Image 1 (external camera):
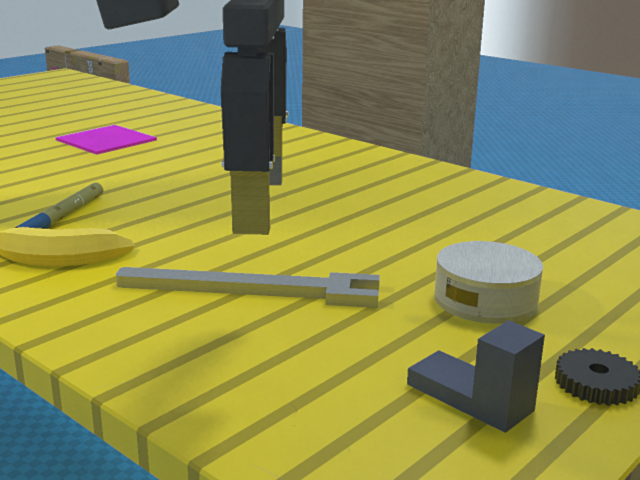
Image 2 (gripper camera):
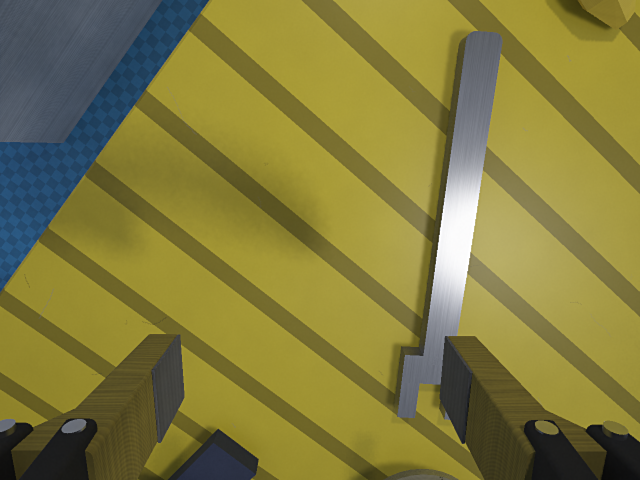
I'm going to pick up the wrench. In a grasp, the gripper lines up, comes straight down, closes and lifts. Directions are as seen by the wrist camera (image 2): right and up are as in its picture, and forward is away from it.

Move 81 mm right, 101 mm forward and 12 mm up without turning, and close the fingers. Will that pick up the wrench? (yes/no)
yes

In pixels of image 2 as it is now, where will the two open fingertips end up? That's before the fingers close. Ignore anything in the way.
(377, 292) and (527, 293)

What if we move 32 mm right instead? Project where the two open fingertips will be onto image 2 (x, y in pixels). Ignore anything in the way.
(276, 366) and (534, 367)

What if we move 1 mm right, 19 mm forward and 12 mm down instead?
(200, 381) and (428, 382)

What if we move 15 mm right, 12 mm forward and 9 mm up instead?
(234, 333) and (472, 334)

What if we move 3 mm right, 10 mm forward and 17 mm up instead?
(200, 311) and (443, 312)

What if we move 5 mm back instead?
(177, 370) and (446, 372)

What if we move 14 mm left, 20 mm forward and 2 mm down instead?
(164, 356) and (390, 357)

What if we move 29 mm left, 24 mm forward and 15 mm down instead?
(129, 383) and (351, 384)
